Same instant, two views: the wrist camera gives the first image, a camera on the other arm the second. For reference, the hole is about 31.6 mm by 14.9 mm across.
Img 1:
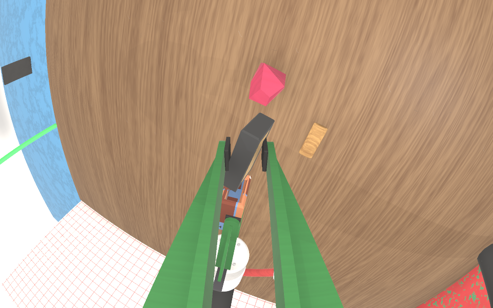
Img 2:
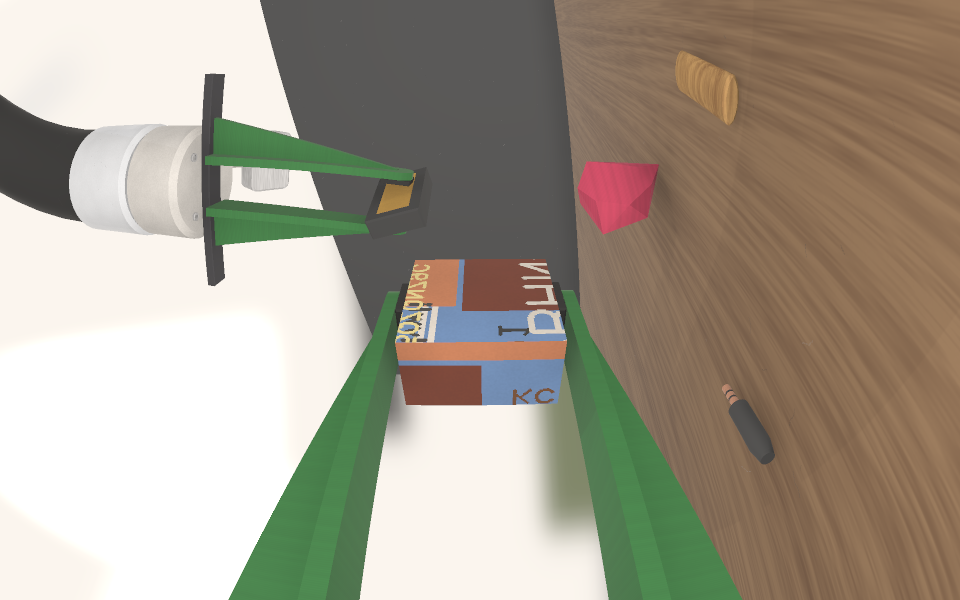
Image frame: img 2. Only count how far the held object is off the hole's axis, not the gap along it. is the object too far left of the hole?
yes
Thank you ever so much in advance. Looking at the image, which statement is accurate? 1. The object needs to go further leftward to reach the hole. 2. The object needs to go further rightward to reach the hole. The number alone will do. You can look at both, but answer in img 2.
2
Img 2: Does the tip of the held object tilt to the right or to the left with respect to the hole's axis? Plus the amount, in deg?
right, 3.1°
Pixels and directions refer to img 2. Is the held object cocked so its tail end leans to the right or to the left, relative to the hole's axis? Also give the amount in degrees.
left, 3.1°
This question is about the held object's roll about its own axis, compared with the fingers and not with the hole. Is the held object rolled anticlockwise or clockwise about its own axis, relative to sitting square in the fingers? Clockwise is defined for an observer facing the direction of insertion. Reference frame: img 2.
clockwise
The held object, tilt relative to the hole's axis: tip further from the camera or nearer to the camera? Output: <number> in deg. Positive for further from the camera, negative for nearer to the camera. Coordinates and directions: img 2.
8.9
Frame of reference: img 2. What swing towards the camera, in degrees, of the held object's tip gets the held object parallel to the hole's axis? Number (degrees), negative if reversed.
8.9
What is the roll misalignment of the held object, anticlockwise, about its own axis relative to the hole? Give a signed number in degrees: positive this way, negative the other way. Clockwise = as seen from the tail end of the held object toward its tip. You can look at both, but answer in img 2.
-13.6
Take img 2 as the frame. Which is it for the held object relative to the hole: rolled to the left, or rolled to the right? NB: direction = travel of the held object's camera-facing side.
left
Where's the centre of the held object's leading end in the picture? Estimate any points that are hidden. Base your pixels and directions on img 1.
[236, 176]
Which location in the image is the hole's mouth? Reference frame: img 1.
[236, 188]
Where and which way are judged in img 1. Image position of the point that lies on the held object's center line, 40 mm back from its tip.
[256, 131]
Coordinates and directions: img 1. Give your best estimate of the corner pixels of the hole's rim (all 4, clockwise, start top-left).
[232, 176], [246, 179], [240, 202], [225, 198]
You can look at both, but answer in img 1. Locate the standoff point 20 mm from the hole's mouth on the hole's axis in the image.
[239, 174]
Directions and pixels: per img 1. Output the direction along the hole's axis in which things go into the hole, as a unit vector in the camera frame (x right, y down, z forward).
[-0.17, 0.77, 0.61]
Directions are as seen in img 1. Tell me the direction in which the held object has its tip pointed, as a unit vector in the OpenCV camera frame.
[-0.32, 0.71, 0.62]
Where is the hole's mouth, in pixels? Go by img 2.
[474, 284]
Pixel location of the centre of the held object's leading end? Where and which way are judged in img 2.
[394, 225]
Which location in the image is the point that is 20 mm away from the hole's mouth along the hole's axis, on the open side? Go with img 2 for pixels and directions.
[475, 258]
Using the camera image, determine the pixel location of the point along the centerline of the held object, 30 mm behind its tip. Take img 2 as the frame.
[402, 194]
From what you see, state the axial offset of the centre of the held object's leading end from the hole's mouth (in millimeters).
53 mm
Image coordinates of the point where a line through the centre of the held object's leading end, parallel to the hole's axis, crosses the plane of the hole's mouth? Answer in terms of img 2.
[371, 283]
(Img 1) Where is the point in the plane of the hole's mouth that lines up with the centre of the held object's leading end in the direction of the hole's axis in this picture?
[228, 219]
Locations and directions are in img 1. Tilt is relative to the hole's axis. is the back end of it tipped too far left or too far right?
right
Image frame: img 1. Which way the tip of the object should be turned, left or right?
It should be turned to the right.
